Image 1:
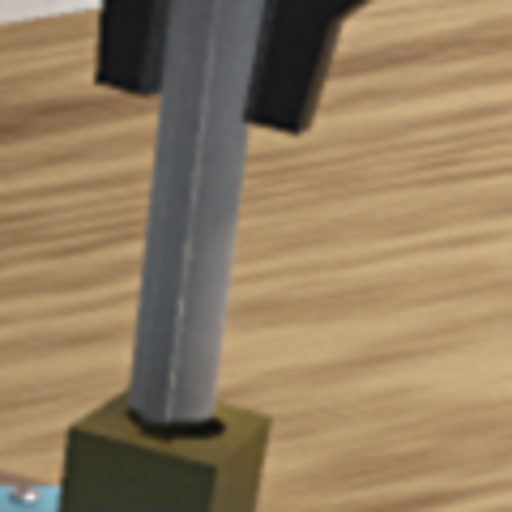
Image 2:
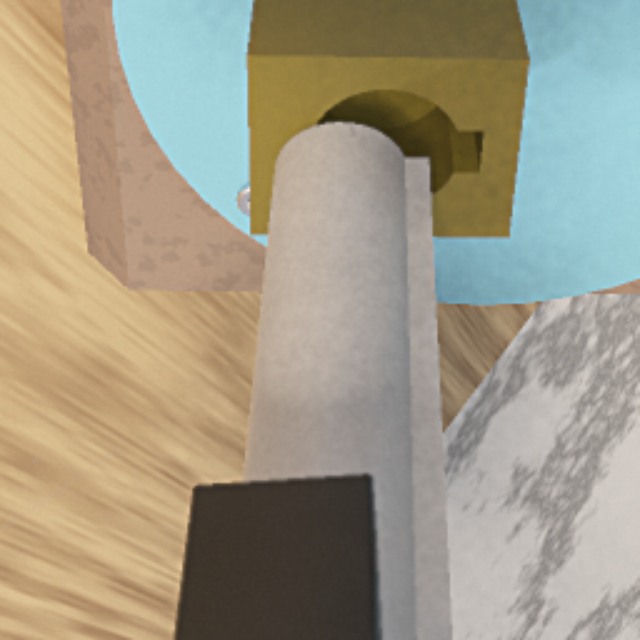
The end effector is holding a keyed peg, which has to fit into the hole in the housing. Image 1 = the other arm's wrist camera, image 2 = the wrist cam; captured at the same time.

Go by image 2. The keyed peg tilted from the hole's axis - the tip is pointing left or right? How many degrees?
right, 1°
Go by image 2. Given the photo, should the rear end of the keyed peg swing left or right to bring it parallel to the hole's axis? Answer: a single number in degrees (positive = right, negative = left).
1
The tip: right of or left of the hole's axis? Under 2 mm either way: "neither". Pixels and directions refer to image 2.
left
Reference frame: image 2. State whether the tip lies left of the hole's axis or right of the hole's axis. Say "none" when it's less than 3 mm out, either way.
left
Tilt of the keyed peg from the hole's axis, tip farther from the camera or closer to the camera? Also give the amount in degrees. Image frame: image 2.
closer, 3°
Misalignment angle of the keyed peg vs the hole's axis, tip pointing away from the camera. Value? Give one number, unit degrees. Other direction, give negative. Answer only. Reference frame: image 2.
-3
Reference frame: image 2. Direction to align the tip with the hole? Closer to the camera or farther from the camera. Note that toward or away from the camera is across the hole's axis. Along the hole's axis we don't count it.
closer
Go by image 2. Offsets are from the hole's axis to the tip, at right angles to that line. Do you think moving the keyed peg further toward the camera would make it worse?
No
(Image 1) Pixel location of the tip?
(170, 406)
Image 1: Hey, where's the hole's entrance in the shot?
(176, 420)
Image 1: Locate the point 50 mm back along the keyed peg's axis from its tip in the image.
(199, 165)
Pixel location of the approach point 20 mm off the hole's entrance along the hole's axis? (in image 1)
(191, 327)
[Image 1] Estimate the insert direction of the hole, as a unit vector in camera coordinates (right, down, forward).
[-0.20, 0.93, 0.31]
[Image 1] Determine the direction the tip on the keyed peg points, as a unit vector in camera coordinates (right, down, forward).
[-0.16, 0.95, 0.28]
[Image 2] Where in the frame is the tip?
(341, 173)
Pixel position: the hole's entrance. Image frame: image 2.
(384, 151)
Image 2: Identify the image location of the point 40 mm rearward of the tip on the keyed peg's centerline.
(331, 426)
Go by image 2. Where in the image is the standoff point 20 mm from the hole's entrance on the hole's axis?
(389, 256)
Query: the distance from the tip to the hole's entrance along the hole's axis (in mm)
0.6 mm
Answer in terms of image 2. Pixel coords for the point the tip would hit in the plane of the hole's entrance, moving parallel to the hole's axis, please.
(341, 170)
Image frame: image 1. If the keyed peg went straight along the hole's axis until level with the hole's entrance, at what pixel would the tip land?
(170, 409)
